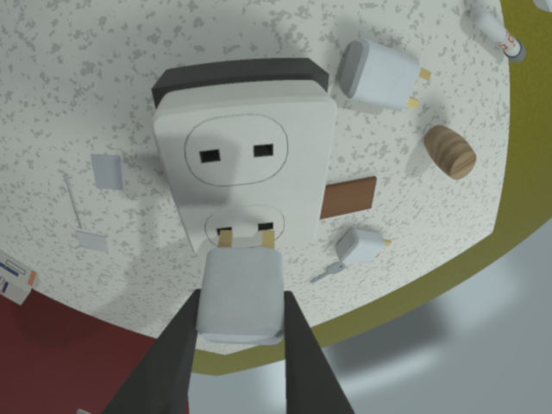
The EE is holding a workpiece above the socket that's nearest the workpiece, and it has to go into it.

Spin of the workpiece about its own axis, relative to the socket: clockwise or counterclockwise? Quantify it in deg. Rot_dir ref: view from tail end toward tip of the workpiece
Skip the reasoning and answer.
0.4 degrees counterclockwise

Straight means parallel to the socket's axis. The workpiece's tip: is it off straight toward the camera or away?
Toward, by 2.0°.

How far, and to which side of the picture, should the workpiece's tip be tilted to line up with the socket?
9.1° to the left

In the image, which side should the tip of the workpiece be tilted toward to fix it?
Left

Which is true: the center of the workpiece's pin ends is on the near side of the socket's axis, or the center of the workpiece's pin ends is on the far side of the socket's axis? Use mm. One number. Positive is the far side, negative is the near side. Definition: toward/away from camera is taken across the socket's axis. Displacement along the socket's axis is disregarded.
-0.2

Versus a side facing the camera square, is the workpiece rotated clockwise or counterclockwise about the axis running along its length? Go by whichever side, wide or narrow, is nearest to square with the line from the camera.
Counterclockwise
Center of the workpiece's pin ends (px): (247, 231)
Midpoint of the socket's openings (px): (245, 228)
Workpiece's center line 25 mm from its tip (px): (244, 273)
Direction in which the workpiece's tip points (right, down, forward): [0.00, -0.74, 0.67]
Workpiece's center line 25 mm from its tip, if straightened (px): (252, 272)
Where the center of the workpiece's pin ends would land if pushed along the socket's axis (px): (247, 228)
